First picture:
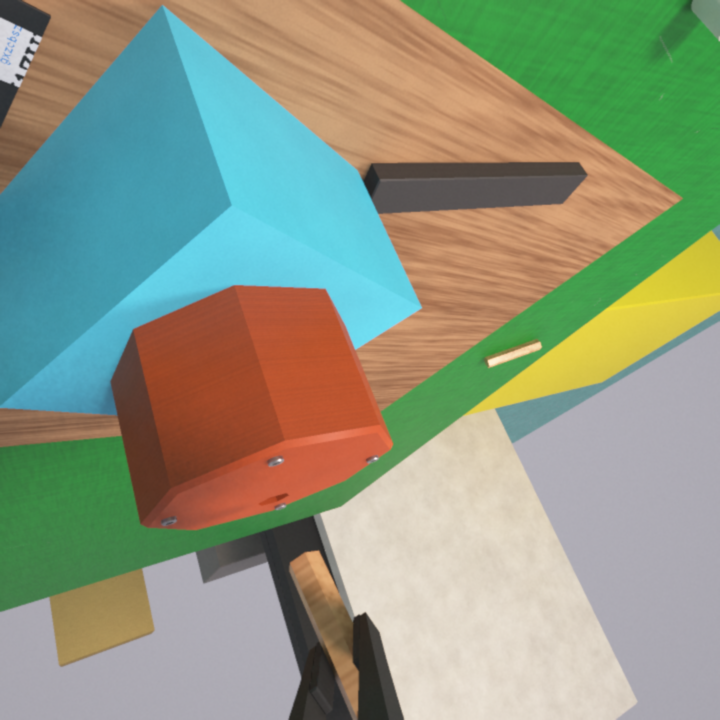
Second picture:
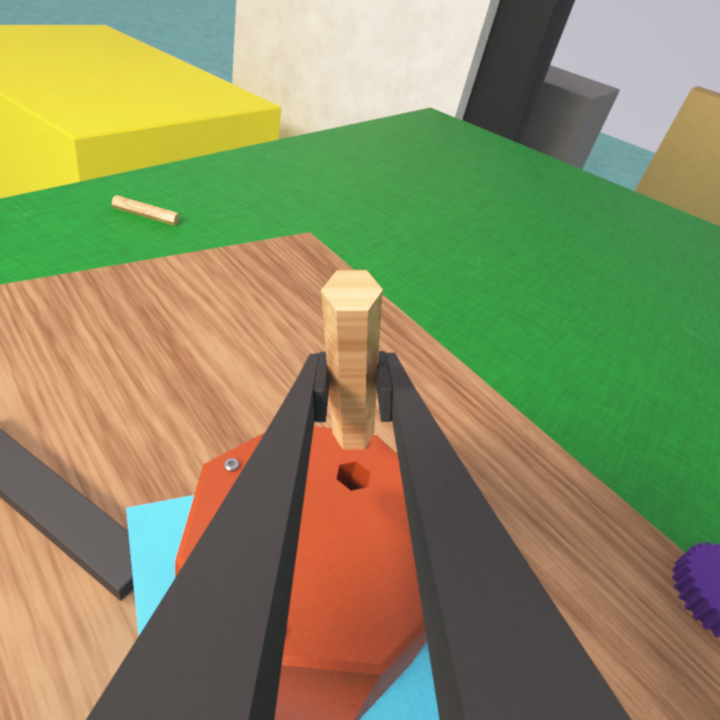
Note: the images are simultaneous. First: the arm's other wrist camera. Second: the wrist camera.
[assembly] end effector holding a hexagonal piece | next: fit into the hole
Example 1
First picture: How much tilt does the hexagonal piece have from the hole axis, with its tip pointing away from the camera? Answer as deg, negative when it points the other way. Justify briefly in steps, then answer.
If it were straight, the hexagonal piece would be seen about 86° from end-on
It's seen about 68° from end-on
Its back end leans 86 - 68 = 18° nearer to the camera, so its tip points further from the camera
Answer: 18
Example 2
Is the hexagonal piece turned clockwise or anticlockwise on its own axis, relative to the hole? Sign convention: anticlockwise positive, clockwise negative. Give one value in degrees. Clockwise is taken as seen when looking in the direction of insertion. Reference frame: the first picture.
-19
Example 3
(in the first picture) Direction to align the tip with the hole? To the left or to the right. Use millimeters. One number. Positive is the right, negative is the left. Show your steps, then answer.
Tip at (304, 560), hole at (273, 499)
Gap along the axis ≈ 22.5 mm
Pushed straight in, it lands at (283, 493)
Its miss has a component of 10.4 px to the right
Scale that way ≈ 3.04 px/mm
Offset = 10.4 / 3.04 = 3.4 mm
Answer: -3.4
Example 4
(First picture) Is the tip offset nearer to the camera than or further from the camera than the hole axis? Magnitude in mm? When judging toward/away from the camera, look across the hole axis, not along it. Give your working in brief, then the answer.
The first picture: tip at (304, 560), hole at (273, 499)
The second picture: tip at (353, 433), hole at (353, 475)
Let g be the gap along the axis, d the offset away from the first picture's camera, and s the offset to the right in the first picture
s ≈ 3.4 mm
In the first picture it looks 21.2 mm out along the axis: 0.98 g + 0.18 d = 21.2
In the second picture it looks 10.8 mm out along the axis: 0.63 g + 0.77 d + 0.04 s = 10.8
Solving: g = 22.5 mm, d = -4.5 mm
Answer: Nearer, 4.5 mm
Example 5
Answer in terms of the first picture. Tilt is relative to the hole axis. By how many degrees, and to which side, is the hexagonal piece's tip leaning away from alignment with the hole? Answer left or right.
6 degrees, left
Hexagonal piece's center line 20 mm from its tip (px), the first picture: (330, 620)
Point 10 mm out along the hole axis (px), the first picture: (282, 528)
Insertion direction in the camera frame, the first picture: [-0.35, -0.87, 0.35]
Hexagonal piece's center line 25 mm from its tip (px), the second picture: (352, 384)
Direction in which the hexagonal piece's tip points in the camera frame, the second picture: [0.00, 0.56, 0.83]
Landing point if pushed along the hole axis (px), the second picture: (338, 482)
